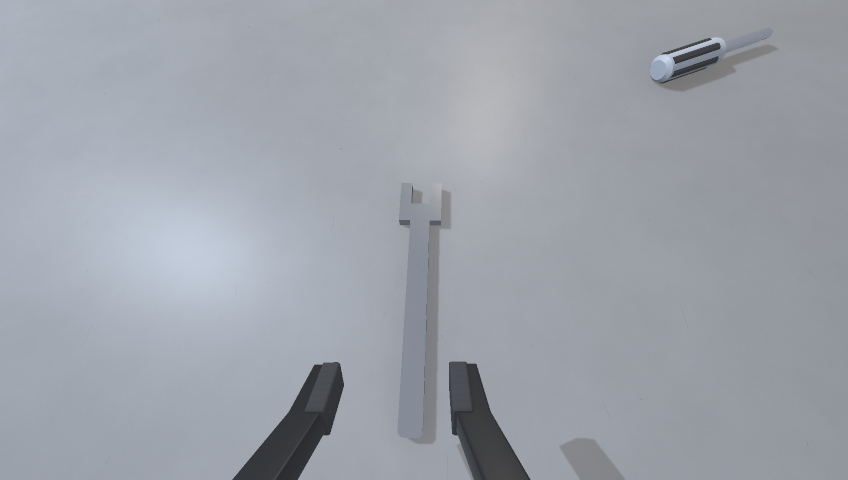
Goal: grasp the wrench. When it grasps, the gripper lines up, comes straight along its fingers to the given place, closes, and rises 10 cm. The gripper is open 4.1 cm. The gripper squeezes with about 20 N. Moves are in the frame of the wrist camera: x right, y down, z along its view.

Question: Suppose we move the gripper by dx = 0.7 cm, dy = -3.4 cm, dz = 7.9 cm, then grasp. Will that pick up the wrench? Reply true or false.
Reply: true

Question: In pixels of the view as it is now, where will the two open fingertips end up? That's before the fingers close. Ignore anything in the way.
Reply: (384, 268) and (449, 267)
